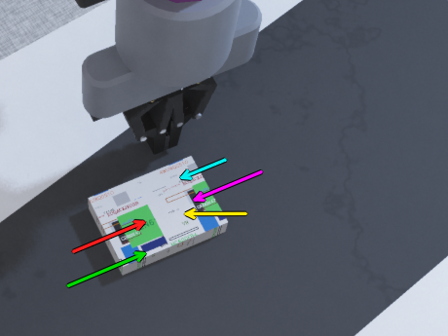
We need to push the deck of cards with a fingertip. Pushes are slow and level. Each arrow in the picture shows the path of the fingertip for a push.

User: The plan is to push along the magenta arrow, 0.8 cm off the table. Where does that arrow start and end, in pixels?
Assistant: From [261, 172] to [195, 199]

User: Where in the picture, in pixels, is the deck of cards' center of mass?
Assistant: [157, 214]

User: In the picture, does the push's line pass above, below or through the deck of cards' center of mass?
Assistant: Through it

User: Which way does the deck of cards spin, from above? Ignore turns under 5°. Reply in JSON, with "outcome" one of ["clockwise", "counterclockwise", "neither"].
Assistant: {"outcome": "neither"}
